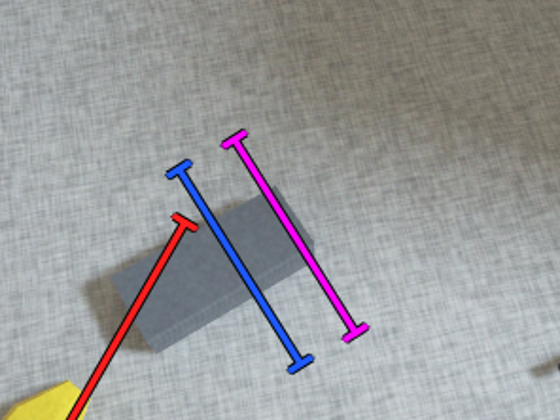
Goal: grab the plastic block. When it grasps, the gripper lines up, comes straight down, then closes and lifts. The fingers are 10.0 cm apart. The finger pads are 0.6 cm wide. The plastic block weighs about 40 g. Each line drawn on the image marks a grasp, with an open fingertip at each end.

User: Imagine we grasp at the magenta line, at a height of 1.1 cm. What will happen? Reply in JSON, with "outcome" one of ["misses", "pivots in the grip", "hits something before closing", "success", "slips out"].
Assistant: {"outcome": "success"}
